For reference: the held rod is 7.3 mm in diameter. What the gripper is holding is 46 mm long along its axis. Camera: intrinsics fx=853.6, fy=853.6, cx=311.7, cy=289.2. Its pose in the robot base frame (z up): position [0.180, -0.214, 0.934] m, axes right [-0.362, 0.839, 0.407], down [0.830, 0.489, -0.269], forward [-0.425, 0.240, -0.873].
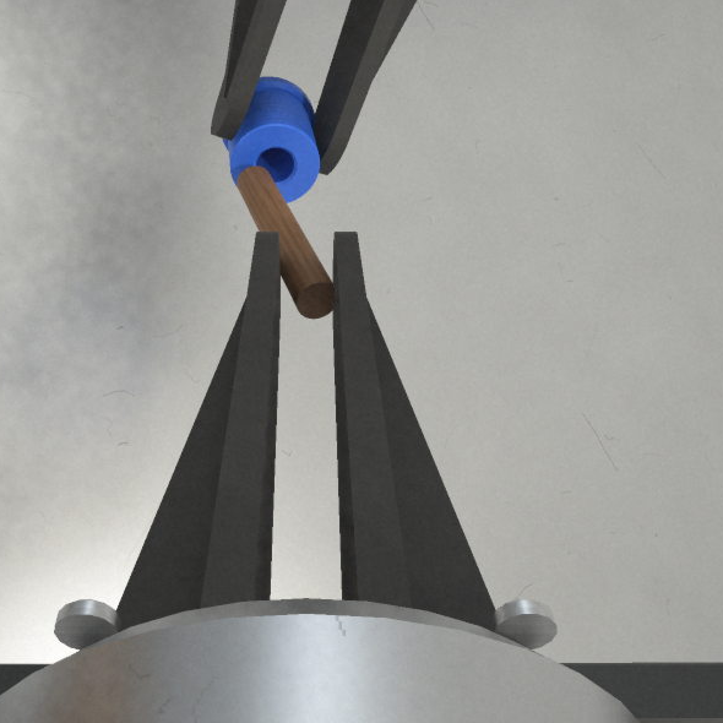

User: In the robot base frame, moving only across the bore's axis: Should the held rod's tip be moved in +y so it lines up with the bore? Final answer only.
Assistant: Yes
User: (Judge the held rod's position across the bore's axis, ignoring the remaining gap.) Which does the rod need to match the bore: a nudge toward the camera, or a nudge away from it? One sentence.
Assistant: It needs a nudge toward the camera.
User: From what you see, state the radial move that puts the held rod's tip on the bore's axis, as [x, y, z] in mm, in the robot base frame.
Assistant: [-2.9, 3.0, 2.9]
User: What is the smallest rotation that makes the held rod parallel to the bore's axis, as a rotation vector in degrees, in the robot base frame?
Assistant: [4, 6, -7]
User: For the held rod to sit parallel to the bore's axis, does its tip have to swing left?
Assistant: No
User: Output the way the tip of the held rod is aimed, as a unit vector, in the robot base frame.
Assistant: [-0.68, -0.31, -0.67]
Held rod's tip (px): [254, 181]
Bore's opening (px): [275, 166]
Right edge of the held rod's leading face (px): [270, 177]
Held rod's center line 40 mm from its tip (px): [308, 283]
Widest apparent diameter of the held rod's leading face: 35 px
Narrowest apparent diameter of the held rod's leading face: 31 px
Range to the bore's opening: 18.2 cm
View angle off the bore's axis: 26.7°
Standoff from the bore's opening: 3 mm
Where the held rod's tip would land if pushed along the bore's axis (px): [253, 175]
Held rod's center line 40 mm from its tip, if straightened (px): [267, 290]
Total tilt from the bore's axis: 10.2°
